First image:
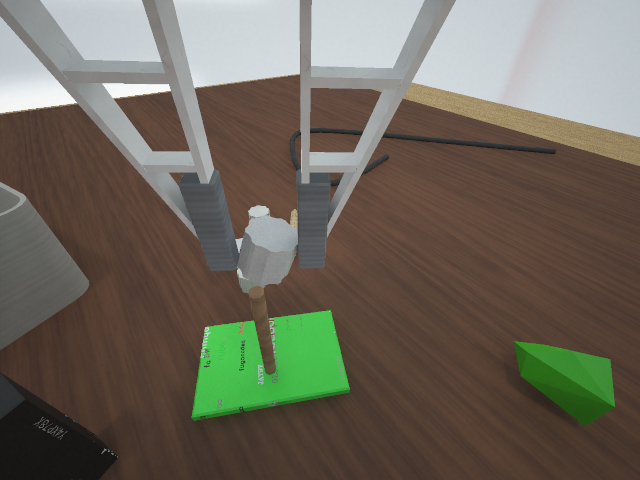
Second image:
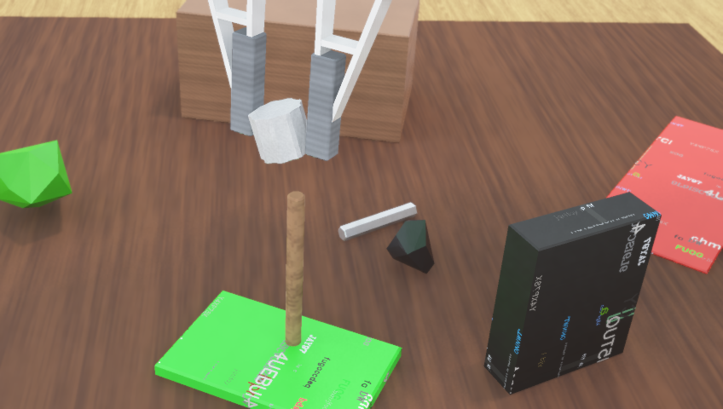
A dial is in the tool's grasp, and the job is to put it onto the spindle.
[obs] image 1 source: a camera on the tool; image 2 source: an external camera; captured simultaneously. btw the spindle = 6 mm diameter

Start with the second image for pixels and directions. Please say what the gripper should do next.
Tilt the dial's upper end 16° to the right and 9° toward the viewer, pivoting on its lower end. Shift the dial 3.0 mm to the right and 3.0 mm toward the viewer. Then slide it straight on.
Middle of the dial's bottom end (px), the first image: (263, 266)
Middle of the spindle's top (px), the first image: (256, 290)
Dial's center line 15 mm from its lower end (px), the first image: (273, 233)
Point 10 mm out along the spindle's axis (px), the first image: (252, 273)
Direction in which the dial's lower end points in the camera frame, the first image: [-0.34, 0.75, 0.57]
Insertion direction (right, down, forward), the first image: [-0.03, 0.77, 0.64]
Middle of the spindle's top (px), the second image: (296, 194)
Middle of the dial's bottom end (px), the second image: (287, 152)
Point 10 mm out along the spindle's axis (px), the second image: (296, 168)
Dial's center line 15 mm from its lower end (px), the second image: (275, 110)
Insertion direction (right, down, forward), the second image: [-0.06, 0.84, 0.54]
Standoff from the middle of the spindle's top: 14.2 mm
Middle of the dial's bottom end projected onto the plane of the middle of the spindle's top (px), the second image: (287, 189)
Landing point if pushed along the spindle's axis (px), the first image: (266, 292)
